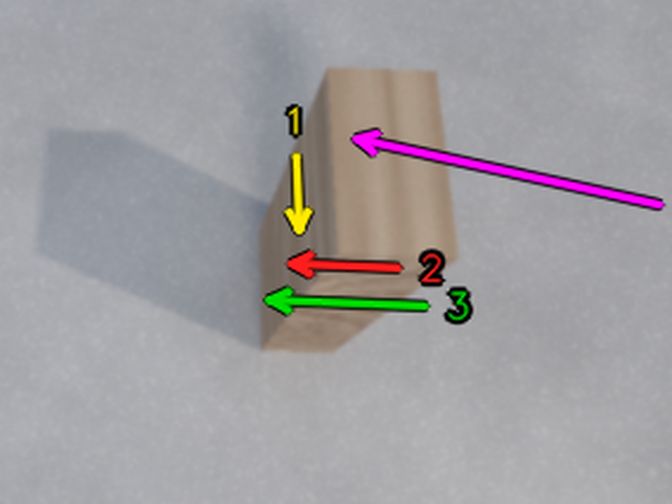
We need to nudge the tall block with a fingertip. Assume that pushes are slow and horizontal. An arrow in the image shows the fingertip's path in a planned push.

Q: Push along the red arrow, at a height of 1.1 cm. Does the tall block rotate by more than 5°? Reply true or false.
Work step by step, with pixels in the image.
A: The push goes from (398, 267) to (291, 263).
In the image, it goes mostly left.
The center of mass is at (330, 240). Projected to the push's height, it's at (301, 279).
The push's line passes above the center of mass.
Pushing left, above the center of mass, turns it counterclockwise.
Answer: true
